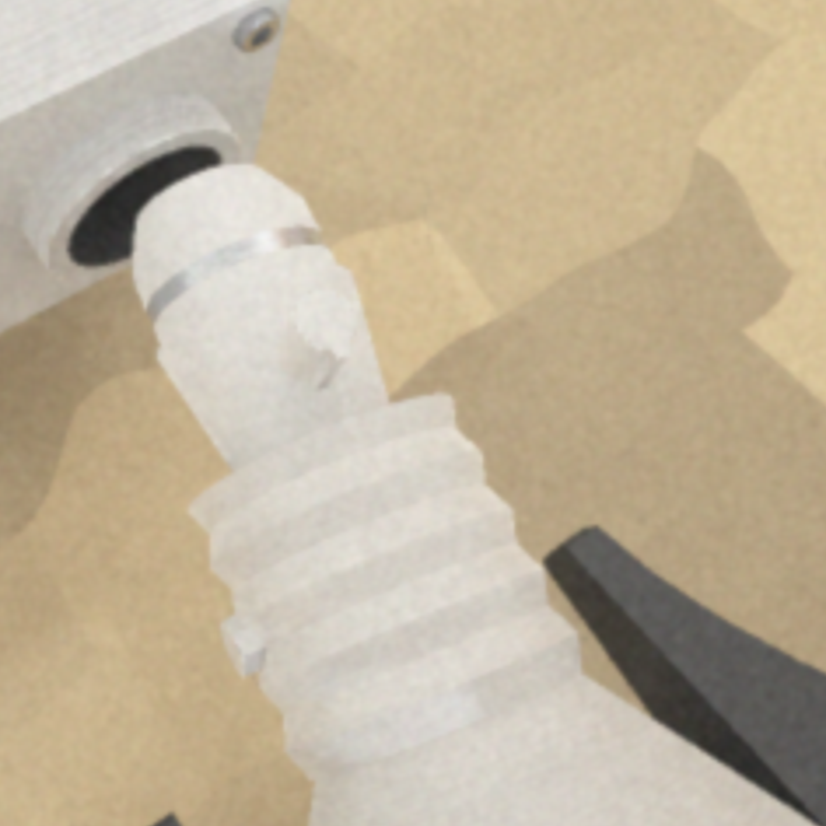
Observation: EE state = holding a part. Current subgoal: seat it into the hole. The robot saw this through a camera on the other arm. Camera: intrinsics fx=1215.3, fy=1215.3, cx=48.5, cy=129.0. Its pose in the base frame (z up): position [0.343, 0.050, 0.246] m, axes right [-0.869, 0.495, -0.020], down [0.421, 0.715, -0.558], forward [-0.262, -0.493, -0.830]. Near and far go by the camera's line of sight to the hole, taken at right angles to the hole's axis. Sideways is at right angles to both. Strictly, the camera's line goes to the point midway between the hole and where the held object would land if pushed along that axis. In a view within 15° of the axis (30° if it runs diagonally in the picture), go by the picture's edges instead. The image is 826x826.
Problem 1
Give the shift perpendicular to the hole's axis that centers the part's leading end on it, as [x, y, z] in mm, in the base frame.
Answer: [4.4, 0.0, -6.1]
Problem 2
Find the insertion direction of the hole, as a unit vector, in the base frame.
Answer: [0.00, -1.00, 0.00]
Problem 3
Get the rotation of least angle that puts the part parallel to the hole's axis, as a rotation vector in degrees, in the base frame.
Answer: [5, 0, 10]
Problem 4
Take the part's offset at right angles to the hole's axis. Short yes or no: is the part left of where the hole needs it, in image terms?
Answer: No
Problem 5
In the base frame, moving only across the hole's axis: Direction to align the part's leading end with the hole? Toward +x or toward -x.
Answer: +x
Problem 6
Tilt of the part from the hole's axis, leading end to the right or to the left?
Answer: right
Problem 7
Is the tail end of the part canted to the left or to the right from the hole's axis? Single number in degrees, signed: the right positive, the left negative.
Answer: -11
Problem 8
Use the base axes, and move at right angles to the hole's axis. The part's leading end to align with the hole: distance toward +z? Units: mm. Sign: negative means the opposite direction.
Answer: -6.1
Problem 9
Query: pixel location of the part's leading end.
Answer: (200, 201)
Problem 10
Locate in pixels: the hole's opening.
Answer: (146, 208)
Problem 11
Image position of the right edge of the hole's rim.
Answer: (220, 154)
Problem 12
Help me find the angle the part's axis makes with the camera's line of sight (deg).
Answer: 69°
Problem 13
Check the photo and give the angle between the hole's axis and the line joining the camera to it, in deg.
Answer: 66°
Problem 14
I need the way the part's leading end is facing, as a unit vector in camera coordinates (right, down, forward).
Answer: [-0.34, -0.82, 0.46]
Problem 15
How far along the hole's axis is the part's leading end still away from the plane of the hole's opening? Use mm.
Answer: 5.5 mm
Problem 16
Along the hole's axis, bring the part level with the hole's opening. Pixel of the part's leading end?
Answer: (176, 170)
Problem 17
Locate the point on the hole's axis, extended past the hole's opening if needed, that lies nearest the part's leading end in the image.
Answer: (168, 239)
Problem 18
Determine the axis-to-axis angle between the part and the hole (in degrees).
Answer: 11°
